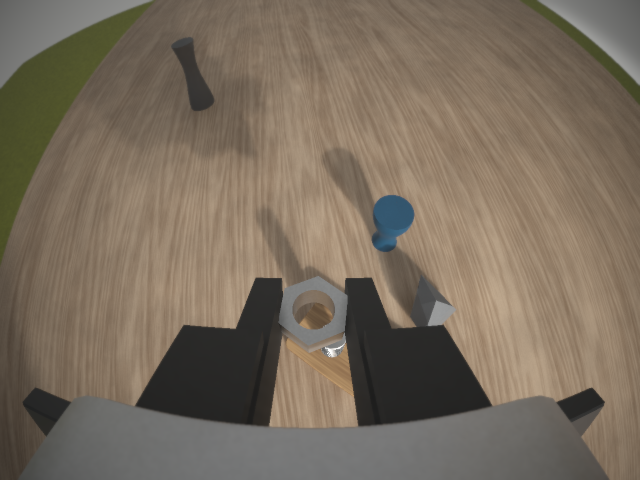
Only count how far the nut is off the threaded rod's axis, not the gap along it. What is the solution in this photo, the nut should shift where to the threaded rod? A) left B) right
B
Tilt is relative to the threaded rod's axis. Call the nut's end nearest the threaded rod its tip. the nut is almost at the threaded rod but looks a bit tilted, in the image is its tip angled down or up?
its tip is angled down.
